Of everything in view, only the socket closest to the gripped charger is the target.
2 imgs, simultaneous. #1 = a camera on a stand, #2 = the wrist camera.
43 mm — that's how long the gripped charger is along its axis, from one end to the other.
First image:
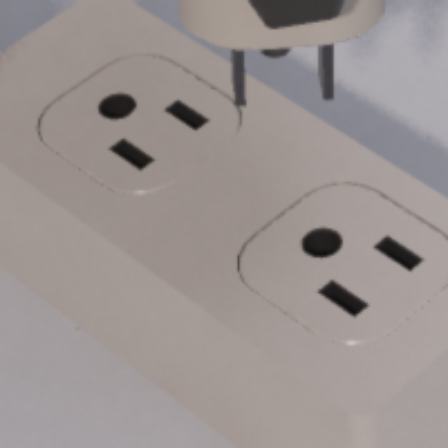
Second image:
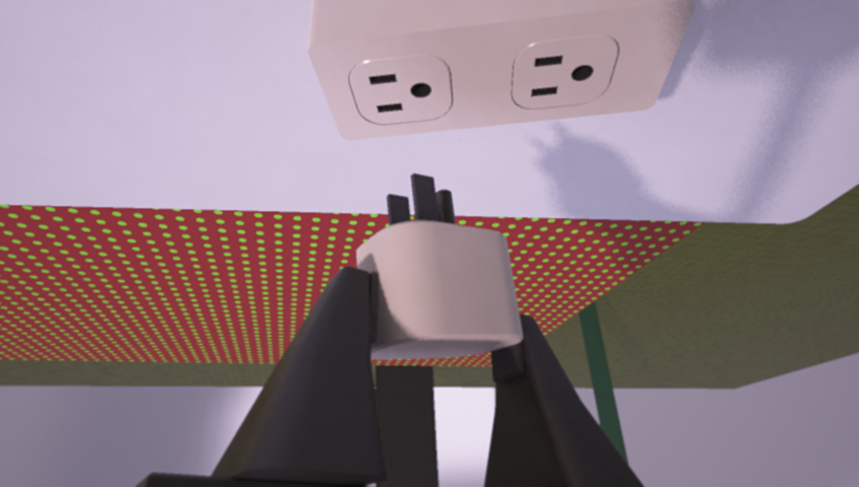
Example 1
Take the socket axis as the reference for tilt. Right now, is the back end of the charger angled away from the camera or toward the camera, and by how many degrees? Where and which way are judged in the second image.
Away from the camera, 8 degrees

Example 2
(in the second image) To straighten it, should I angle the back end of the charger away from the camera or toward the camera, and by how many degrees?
Toward the camera, 8 degrees

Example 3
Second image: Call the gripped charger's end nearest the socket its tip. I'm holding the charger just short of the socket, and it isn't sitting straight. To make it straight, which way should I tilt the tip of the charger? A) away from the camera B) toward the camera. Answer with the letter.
A

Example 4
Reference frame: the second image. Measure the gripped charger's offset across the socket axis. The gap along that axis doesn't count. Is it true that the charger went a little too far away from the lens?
No

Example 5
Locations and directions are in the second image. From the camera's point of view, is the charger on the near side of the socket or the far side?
The near side.

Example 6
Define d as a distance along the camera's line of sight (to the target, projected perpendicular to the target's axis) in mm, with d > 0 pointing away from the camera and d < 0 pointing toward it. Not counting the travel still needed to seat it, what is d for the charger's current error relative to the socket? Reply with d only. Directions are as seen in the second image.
-5.2

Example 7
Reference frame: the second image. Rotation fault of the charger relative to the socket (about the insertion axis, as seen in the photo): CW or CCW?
CW

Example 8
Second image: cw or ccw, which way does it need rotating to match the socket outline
ccw

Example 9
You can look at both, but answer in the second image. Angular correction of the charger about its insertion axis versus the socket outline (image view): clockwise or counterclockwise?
counterclockwise

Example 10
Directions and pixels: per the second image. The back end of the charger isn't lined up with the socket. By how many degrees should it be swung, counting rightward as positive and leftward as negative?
-4°

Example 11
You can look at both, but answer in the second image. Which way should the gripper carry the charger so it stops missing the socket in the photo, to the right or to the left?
It should carry it to the left.

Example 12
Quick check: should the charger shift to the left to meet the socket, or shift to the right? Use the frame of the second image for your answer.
It should shift to the left.

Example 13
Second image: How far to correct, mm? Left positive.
5.5 mm
